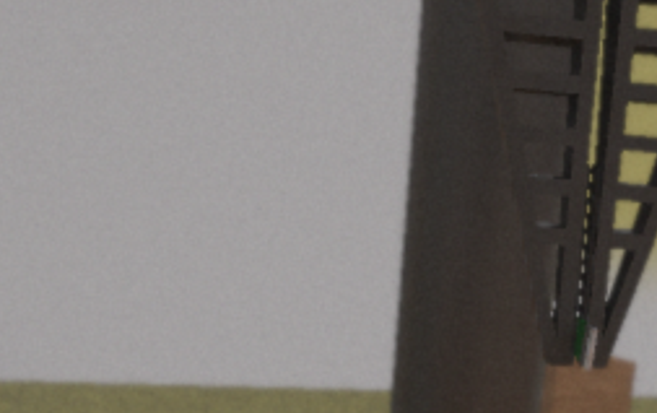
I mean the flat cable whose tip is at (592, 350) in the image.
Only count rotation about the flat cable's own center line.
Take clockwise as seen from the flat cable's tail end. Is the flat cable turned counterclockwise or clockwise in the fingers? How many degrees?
Counterclockwise, 6°
